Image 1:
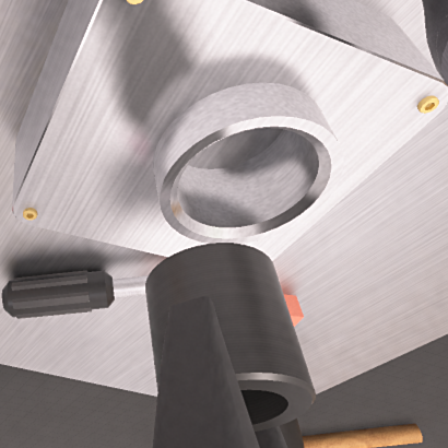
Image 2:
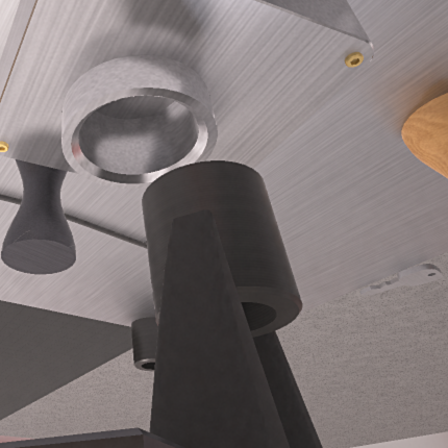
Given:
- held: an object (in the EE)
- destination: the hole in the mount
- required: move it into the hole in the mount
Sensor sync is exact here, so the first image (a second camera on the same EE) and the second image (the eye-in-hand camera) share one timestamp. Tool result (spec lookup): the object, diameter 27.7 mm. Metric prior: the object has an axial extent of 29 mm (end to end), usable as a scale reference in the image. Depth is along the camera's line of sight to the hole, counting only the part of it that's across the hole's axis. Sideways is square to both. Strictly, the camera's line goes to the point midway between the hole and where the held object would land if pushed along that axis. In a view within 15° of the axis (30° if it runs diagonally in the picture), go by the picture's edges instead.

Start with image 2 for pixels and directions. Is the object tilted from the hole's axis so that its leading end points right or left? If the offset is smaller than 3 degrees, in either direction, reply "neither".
neither
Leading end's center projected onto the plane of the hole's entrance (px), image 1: (191, 209)
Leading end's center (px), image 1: (208, 282)
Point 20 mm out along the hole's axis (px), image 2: (144, 206)
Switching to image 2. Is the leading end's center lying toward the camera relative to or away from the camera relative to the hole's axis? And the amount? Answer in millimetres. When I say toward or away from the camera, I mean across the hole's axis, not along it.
3.8 mm toward
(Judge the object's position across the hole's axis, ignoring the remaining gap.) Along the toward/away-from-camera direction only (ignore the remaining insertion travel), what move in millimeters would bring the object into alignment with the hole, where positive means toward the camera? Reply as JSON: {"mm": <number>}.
{"mm": -3.8}
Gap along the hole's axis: 21.9 mm
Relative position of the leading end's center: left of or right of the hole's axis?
Right
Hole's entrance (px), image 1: (248, 189)
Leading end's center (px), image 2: (202, 197)
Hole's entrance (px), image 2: (138, 144)
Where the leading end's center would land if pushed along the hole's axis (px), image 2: (188, 127)
